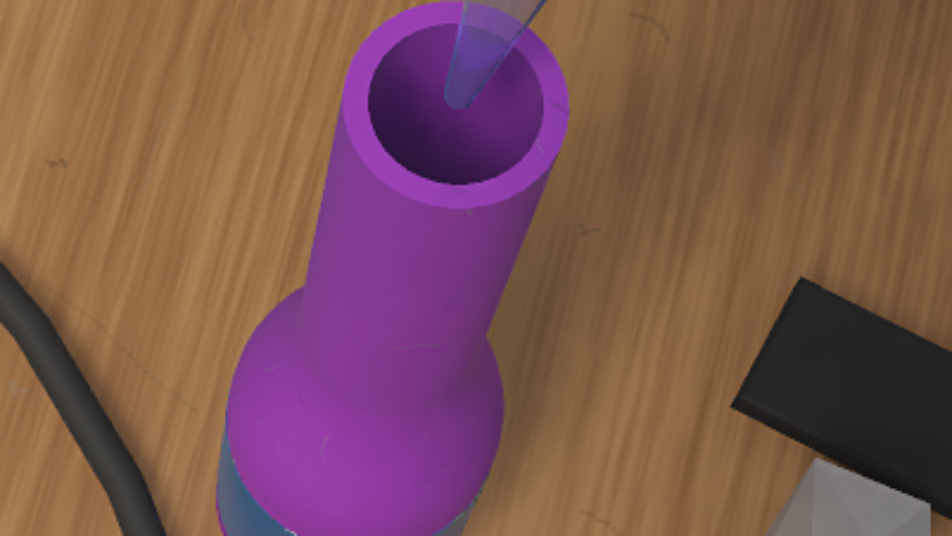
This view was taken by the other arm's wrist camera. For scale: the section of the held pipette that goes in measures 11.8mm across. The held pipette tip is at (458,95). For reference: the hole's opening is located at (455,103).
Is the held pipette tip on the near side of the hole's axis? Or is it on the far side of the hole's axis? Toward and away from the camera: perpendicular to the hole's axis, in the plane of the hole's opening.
near side

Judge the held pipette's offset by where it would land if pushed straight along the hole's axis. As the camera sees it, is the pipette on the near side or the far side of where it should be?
the near side

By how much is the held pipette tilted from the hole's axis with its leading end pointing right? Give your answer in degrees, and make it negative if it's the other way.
-4
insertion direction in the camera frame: [0.00, 0.24, 0.97]
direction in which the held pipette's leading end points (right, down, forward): [-0.07, 0.24, 0.97]
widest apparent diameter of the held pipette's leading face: 30 px
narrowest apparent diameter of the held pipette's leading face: 27 px
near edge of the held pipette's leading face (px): (454,108)
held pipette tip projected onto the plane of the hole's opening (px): (453,114)

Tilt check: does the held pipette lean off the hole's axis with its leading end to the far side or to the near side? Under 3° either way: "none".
none
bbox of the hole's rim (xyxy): [368, 24, 543, 184]
